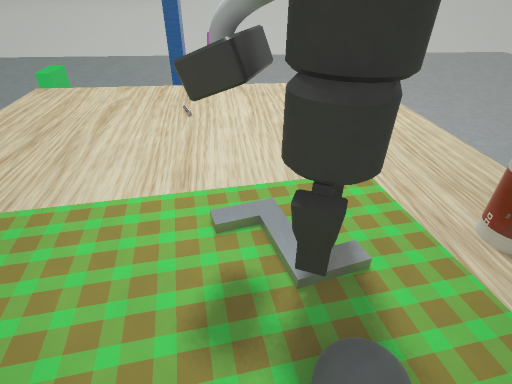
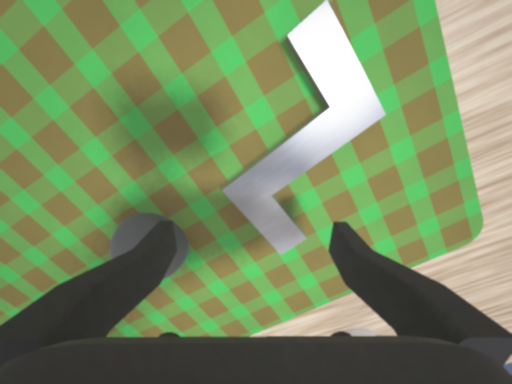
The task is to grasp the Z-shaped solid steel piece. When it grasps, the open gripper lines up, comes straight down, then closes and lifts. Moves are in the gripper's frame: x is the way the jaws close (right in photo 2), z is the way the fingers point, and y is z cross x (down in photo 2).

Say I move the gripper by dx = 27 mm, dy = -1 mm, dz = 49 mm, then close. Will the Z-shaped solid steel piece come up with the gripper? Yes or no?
No
